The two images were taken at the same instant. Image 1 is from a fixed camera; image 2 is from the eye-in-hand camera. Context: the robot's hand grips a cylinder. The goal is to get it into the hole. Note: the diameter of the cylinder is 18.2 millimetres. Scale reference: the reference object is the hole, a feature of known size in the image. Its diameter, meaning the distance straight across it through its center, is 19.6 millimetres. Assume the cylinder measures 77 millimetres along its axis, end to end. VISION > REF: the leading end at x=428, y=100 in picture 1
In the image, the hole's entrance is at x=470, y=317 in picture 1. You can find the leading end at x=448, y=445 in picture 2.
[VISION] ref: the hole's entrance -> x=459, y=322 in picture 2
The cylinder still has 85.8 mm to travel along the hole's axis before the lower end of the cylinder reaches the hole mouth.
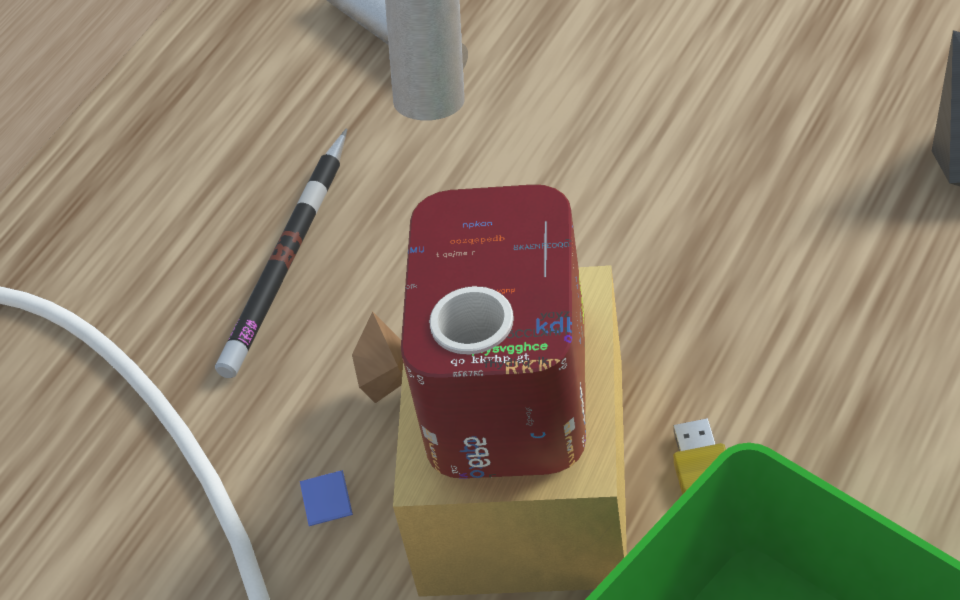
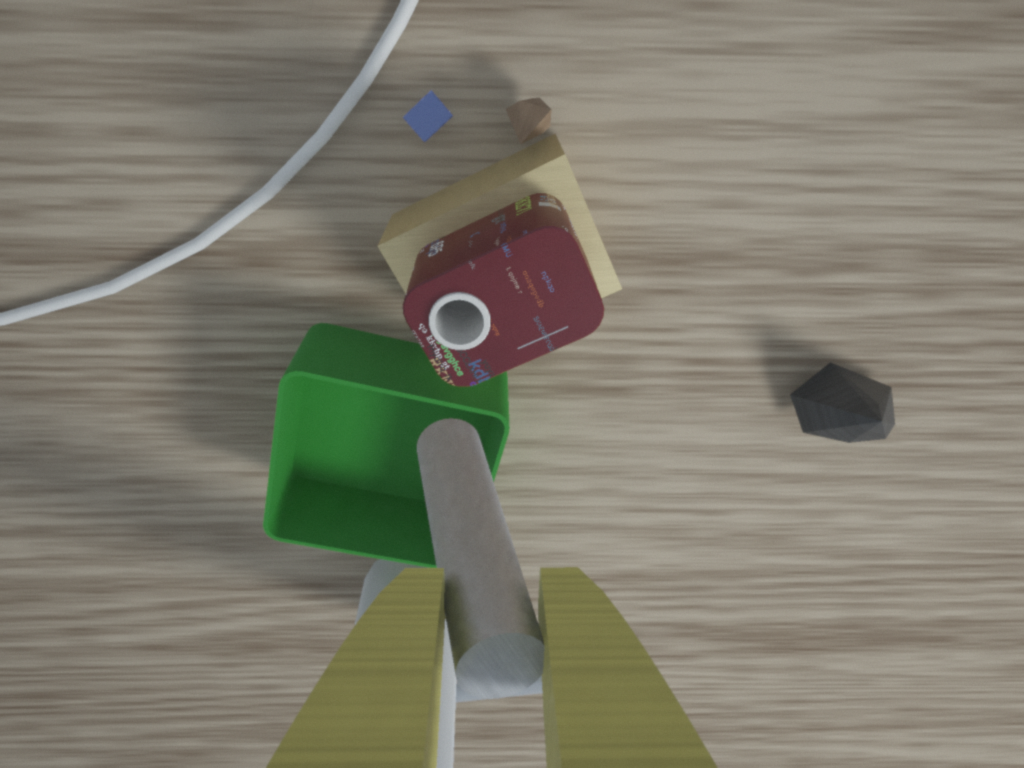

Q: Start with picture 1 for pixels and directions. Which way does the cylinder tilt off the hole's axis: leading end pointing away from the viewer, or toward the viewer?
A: toward

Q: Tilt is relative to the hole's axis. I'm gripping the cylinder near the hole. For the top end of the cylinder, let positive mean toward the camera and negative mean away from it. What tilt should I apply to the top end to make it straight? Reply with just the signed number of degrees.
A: 9

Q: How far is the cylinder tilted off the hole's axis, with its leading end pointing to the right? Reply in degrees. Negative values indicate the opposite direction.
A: -6

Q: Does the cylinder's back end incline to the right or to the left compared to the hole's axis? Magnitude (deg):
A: 6 degrees right

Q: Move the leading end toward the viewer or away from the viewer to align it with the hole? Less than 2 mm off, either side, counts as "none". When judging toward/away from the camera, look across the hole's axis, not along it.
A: none

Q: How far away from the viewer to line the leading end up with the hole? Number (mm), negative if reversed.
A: -0.3
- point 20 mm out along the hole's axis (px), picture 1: x=461, y=272
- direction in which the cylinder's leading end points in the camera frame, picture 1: [0.04, 0.77, 0.64]
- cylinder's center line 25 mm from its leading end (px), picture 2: x=461, y=499
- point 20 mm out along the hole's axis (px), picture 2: x=457, y=344
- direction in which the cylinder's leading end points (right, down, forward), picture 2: [-0.21, -0.48, 0.85]
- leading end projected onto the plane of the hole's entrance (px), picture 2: x=460, y=322
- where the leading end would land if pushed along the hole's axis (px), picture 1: x=471, y=316

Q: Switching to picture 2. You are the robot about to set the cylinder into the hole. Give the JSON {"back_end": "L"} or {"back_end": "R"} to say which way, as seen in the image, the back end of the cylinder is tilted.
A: {"back_end": "R"}
